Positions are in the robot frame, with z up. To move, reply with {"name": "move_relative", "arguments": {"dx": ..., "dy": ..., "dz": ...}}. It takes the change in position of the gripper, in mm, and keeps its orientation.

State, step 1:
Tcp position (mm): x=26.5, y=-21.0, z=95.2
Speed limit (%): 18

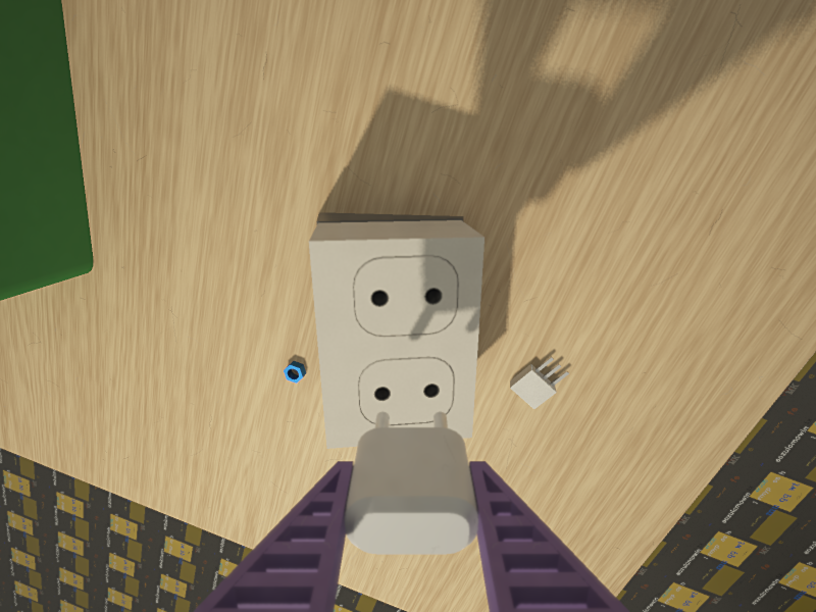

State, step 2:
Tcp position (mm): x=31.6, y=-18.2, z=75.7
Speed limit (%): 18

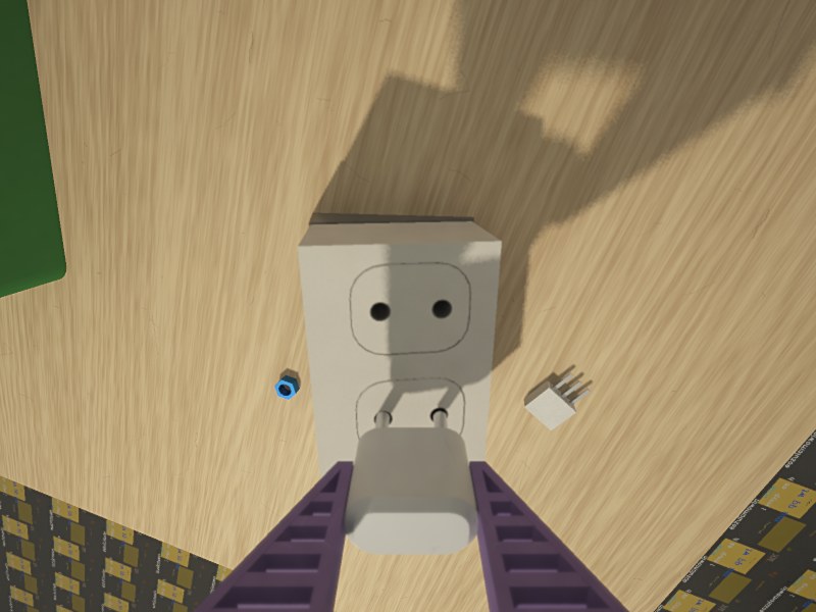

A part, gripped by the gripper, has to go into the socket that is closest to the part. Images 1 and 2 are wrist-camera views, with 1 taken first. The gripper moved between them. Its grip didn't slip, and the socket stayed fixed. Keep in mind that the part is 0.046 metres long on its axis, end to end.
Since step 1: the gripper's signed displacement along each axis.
x=5.1, y=2.8, z=-19.5
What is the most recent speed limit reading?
18%
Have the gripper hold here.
{"name": "move_relative", "arguments": {"dx": 0.0, "dy": 0.0, "dz": 0.0}}
